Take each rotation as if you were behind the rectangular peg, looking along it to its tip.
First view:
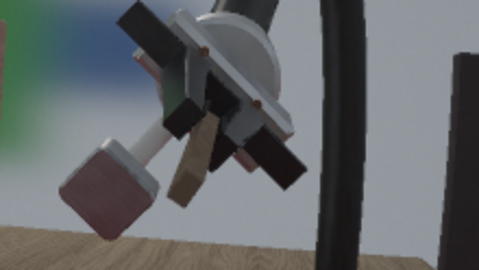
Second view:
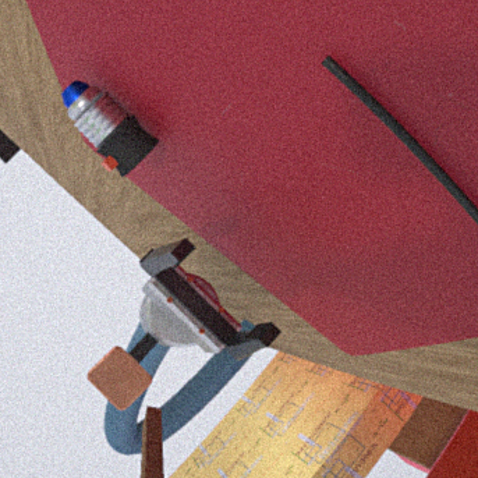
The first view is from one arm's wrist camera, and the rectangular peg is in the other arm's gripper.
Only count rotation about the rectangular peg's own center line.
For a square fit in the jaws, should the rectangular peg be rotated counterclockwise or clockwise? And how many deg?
Counterclockwise, 11°
